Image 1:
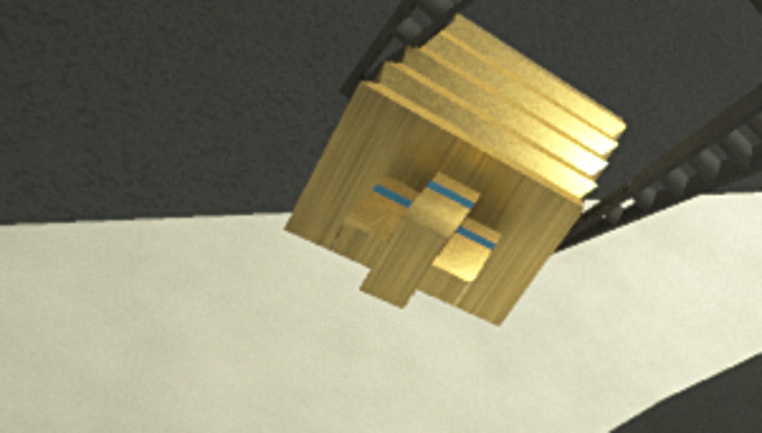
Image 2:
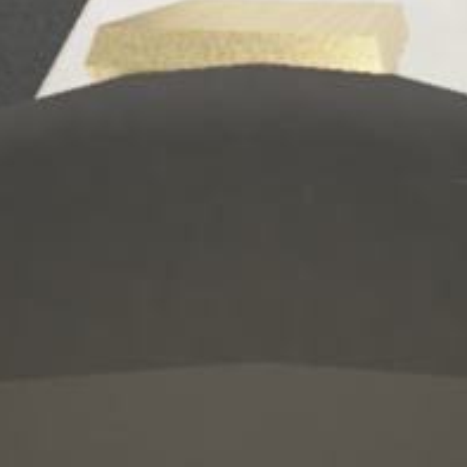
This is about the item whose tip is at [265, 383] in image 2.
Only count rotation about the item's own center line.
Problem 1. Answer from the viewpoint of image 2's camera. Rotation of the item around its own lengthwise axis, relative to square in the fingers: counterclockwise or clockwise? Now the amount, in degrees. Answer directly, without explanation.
clockwise, 15 degrees
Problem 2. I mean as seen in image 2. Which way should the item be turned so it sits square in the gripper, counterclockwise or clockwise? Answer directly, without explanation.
counterclockwise
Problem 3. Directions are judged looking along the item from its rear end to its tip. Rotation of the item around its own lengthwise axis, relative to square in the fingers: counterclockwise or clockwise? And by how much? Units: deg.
clockwise, 15 degrees
